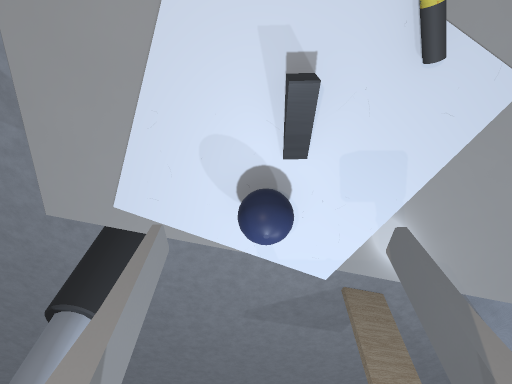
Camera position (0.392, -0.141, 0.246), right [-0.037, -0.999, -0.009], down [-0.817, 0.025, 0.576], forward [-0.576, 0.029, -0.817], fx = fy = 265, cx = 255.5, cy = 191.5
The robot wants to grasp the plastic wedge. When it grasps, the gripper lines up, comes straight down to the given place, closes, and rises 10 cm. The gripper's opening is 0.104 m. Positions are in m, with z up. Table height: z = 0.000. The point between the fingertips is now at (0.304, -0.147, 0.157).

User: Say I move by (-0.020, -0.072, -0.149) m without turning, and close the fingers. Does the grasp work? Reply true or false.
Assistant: false

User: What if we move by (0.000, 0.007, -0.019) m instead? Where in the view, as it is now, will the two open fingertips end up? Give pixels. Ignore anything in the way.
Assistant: (162, 211) and (361, 213)

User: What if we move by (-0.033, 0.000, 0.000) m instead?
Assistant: (180, 280) and (374, 282)
